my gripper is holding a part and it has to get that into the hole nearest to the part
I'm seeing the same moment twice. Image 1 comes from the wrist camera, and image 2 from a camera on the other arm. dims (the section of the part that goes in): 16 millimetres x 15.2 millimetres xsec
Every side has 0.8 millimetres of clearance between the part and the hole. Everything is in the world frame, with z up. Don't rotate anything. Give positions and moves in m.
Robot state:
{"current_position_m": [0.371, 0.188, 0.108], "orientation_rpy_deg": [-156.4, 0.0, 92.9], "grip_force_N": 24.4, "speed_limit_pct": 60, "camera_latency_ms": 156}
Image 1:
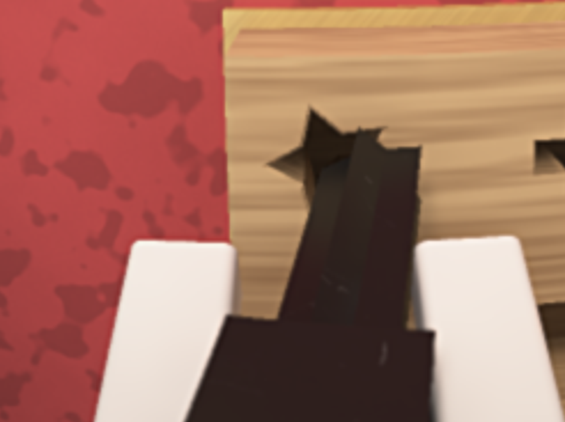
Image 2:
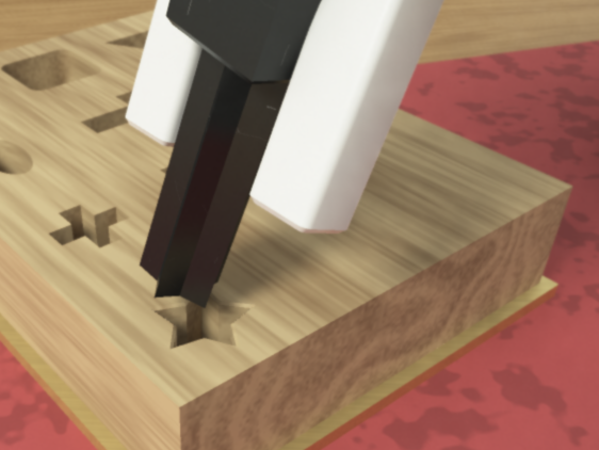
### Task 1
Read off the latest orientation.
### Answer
[-156.4, 0.0, 92.9]
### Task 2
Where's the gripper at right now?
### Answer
[0.371, 0.188, 0.108]
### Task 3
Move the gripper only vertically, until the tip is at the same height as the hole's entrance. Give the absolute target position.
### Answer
[0.371, 0.188, 0.103]
